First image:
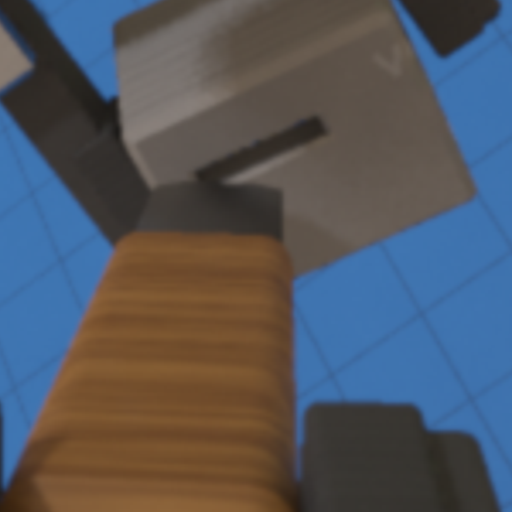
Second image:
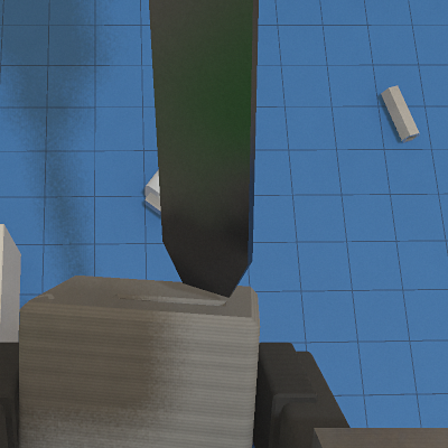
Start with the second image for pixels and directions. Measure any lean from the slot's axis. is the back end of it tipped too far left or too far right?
left
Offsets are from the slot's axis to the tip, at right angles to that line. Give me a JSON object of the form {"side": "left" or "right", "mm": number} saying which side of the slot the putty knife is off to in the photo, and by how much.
{"side": "right", "mm": 6.7}
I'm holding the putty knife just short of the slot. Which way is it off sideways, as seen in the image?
Right.
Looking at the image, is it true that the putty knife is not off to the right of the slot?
No
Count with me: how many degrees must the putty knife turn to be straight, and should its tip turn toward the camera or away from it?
22 degrees, toward the camera.
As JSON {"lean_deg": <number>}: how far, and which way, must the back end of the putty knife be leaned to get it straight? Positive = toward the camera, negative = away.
{"lean_deg": -22}
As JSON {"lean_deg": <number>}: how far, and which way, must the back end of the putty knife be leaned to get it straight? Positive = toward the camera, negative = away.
{"lean_deg": -22}
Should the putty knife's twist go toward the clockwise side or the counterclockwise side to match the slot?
counterclockwise
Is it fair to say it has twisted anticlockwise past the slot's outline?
No
